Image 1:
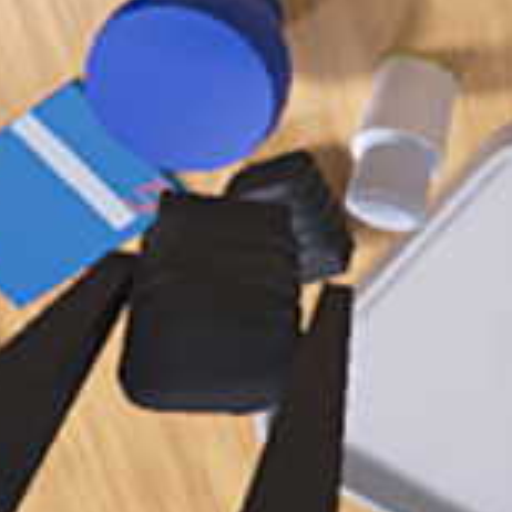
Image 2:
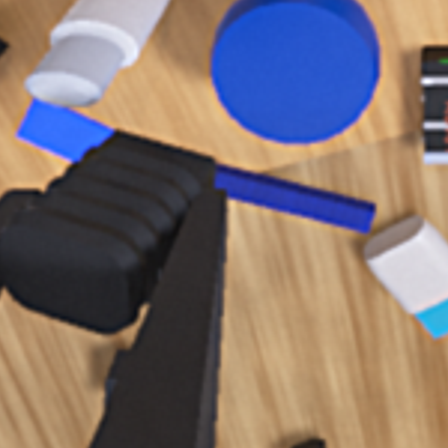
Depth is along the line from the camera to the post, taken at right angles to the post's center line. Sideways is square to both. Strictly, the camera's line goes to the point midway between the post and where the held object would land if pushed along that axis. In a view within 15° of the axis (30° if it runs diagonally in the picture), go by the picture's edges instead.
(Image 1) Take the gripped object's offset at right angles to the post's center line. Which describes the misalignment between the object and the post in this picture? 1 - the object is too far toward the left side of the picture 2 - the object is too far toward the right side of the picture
1
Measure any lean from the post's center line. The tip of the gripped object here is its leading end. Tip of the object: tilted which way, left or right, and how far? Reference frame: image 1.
15° to the left
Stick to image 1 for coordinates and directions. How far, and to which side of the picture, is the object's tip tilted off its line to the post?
15° to the left
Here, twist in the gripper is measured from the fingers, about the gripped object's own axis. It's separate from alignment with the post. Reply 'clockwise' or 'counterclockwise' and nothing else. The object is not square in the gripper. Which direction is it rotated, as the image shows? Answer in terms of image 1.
clockwise
